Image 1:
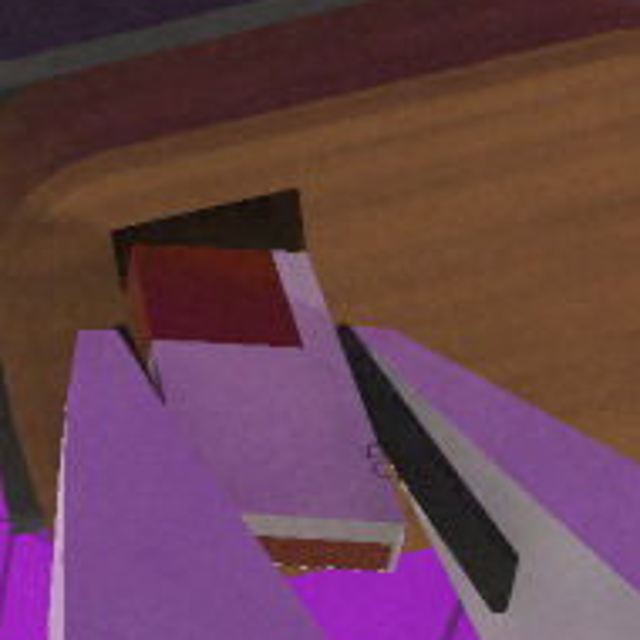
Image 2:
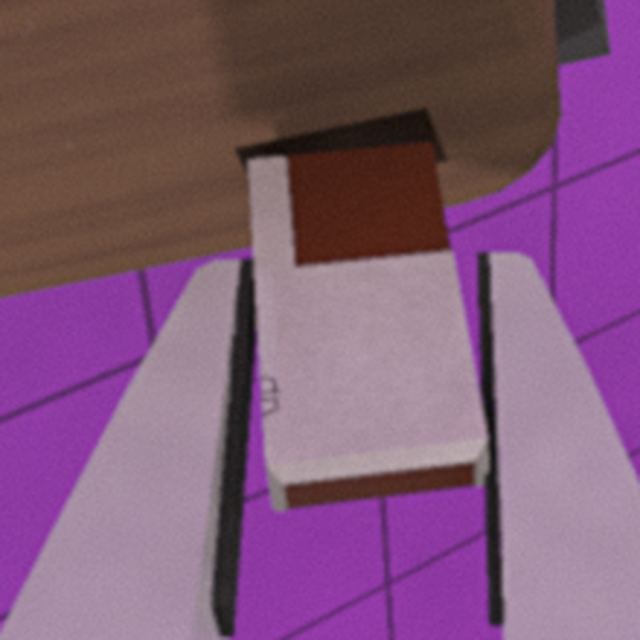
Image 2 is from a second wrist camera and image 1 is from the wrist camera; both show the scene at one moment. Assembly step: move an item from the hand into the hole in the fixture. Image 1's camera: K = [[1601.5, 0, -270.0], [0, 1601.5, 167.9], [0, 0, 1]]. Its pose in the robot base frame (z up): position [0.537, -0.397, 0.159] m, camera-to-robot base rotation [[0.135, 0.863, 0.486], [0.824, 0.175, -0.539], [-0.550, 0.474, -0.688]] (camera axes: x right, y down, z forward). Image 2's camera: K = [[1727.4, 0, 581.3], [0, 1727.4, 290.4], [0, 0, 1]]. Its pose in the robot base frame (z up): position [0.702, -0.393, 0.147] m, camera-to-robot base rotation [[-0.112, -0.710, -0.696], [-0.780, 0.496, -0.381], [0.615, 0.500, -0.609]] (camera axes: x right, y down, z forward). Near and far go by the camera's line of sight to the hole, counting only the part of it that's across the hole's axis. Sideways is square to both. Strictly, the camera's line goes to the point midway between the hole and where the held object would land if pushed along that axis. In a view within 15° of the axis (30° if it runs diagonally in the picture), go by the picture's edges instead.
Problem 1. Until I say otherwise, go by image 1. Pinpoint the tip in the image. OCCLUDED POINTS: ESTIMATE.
(213,264)
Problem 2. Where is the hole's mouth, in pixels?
(208,240)
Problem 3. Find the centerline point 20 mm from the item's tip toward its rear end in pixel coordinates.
(256,416)
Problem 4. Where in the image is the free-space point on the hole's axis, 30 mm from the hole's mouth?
(333,439)
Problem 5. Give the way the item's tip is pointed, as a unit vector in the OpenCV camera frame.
[0.10, -0.51, 0.85]
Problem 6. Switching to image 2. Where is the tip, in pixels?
(342,166)
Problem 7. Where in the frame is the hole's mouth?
(341,155)
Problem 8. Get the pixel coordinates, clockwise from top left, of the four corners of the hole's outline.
(233,148), (426,107), (448,161), (260,200)
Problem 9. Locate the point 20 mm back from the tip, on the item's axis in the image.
(363,338)
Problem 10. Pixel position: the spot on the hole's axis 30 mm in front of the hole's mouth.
(328,457)
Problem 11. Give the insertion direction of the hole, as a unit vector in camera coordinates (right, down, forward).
[-0.06, -0.75, 0.66]
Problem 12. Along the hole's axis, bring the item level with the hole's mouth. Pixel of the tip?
(343,145)
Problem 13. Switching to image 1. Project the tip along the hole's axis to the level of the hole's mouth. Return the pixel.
(205,251)
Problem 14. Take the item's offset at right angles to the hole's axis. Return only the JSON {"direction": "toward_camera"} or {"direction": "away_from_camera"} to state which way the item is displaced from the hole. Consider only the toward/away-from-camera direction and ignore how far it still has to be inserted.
{"direction": "away_from_camera"}
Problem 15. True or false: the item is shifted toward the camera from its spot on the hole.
False
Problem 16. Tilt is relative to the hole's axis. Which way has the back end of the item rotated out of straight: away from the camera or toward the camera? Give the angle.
Away from the camera, 2°
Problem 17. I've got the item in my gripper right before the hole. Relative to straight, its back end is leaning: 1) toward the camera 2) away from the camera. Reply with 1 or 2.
2
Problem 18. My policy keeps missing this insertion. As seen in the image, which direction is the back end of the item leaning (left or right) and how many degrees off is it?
Left, 9 degrees
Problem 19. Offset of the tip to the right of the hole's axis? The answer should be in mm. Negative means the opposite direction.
-1
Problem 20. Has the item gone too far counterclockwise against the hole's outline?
No
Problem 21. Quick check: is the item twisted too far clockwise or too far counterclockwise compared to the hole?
clockwise
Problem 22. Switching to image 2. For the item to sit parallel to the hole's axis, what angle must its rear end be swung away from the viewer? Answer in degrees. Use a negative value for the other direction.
7
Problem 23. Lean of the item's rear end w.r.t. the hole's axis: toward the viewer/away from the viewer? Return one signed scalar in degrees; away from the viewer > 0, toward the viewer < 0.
-7
